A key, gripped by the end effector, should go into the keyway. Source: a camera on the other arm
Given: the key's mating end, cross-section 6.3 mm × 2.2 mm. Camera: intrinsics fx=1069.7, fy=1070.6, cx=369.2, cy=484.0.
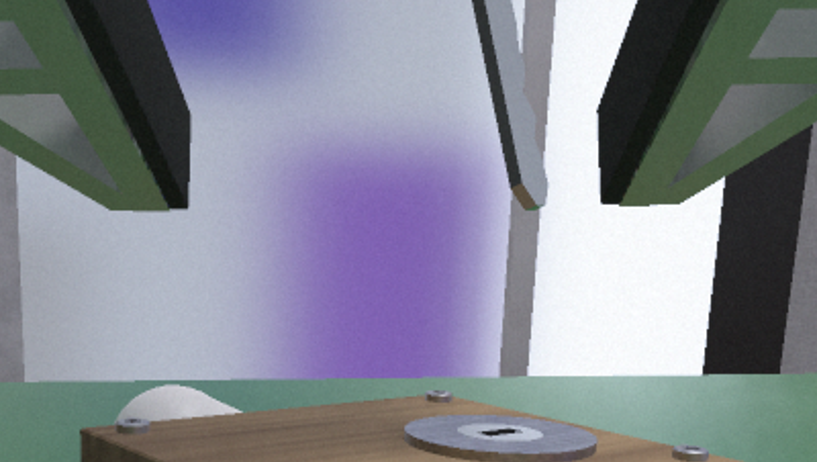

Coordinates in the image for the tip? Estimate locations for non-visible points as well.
(535,208)
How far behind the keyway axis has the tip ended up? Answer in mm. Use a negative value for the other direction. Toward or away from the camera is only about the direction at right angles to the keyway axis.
3.0
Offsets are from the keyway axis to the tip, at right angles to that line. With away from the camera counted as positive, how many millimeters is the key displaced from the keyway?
3.0 mm
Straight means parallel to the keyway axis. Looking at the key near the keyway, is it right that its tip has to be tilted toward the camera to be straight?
No
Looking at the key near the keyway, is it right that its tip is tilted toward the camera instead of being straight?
Yes
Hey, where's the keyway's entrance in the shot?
(499,432)
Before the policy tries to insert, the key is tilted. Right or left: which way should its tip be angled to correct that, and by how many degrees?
Left, 16 degrees
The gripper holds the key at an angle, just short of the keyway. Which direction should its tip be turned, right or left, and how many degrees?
Left, 16 degrees
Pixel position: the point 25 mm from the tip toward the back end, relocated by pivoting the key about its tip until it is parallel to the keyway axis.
(549,14)
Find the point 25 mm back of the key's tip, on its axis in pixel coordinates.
(499,32)
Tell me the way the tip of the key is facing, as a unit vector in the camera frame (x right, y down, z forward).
[0.20, 0.98, -0.02]
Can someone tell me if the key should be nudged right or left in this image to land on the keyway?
It should be nudged left.
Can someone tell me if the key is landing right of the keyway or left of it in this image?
It's landing right of it.
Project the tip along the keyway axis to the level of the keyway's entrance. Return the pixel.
(518,429)
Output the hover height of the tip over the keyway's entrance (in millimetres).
31.4 mm
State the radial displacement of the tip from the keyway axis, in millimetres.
4.0 mm
